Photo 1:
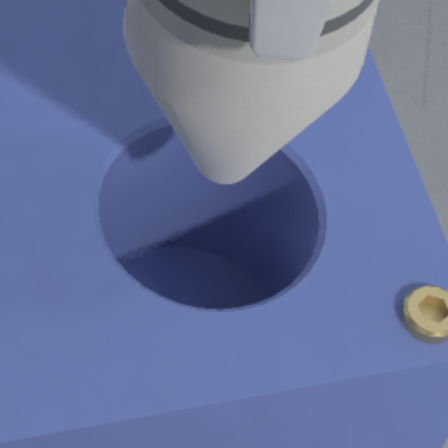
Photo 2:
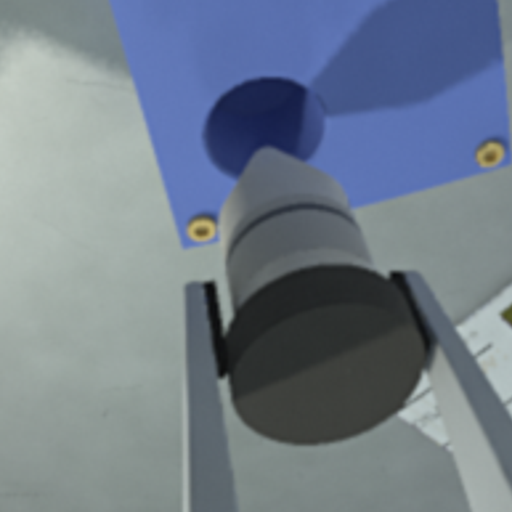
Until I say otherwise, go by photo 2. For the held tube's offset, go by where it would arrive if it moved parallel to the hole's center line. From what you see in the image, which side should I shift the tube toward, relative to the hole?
The right
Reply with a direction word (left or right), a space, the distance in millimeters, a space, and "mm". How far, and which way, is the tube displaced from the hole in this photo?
left 1.3 mm
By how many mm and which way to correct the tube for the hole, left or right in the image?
1.3 mm right
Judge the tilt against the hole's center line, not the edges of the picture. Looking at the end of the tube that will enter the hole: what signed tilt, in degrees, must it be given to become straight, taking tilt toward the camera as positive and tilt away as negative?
2.0°
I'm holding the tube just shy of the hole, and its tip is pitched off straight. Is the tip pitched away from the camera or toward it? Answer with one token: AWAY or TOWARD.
AWAY
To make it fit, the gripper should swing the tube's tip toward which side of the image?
Right
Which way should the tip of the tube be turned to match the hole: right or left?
Right
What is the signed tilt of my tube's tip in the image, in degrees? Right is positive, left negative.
-1.6°
